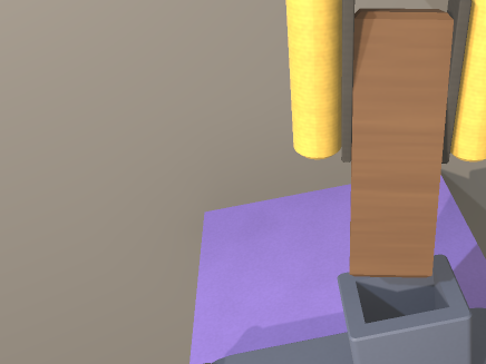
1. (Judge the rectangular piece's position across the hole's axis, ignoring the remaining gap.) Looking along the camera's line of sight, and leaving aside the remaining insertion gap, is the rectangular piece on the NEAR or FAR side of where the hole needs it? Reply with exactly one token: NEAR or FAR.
FAR
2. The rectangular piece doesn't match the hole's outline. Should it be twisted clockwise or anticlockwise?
anticlockwise
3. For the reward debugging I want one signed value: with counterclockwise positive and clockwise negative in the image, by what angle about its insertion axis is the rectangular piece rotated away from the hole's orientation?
-7.8°
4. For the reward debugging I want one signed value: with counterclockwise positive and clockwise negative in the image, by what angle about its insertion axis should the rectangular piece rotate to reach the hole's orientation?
7.8°
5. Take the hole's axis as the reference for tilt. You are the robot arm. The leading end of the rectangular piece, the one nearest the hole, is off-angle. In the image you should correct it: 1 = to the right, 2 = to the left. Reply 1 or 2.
1
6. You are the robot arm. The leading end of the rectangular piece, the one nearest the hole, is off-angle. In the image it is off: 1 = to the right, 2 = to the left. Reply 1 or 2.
2
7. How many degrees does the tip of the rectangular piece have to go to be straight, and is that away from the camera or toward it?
13.4°, away from the camera
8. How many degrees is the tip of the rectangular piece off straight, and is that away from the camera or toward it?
13.4°, toward the camera
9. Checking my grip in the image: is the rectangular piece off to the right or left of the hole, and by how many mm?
Left, 1.7 mm
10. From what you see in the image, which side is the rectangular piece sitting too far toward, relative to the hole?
The left
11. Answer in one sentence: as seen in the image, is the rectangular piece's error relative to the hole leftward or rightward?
Its error is leftward.
